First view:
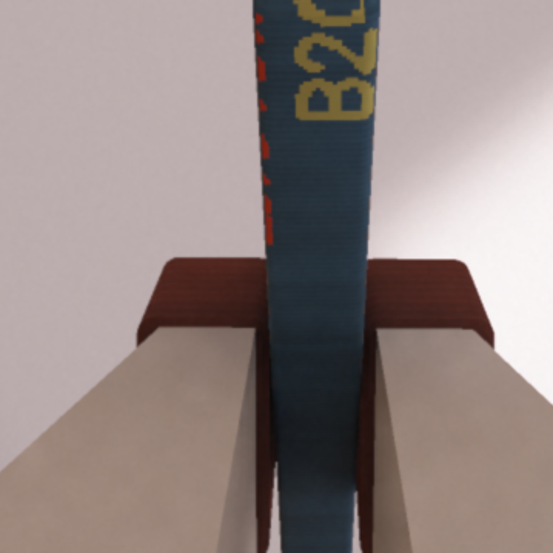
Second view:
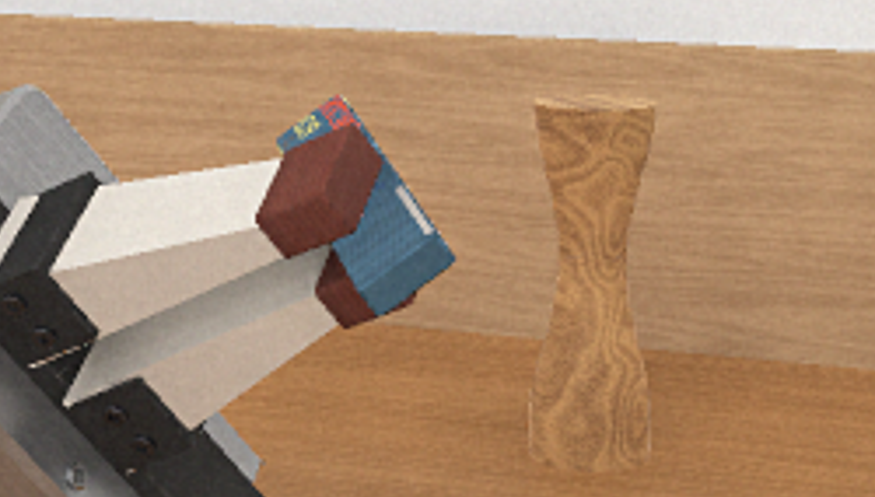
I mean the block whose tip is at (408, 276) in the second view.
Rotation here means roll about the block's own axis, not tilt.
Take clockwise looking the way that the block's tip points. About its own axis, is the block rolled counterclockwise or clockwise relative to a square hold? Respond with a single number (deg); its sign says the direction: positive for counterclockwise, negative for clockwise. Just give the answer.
1
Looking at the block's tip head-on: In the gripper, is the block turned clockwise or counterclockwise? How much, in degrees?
Clockwise, 1 deg
